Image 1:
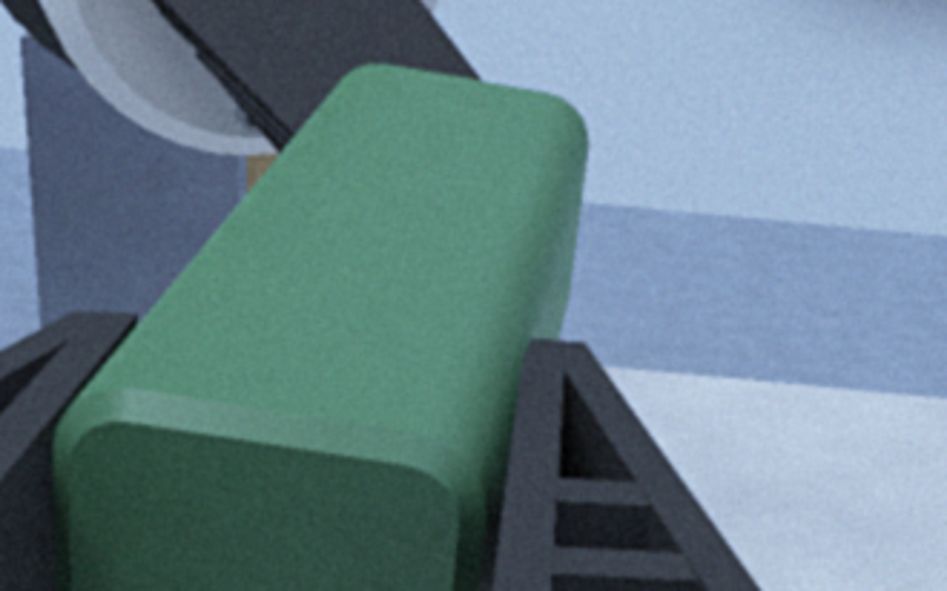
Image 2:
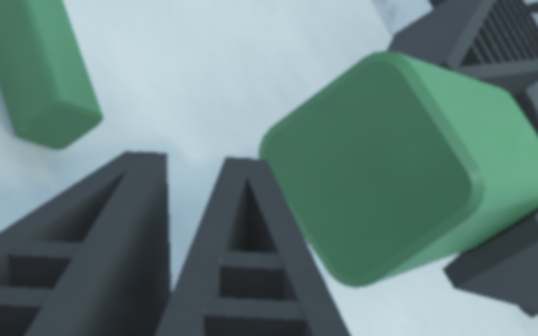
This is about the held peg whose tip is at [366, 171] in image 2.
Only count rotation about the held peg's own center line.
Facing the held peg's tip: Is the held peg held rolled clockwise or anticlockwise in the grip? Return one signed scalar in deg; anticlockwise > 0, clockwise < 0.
4

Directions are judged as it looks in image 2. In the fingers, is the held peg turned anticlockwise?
Yes

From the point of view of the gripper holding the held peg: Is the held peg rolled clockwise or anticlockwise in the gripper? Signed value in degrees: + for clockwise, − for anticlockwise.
4
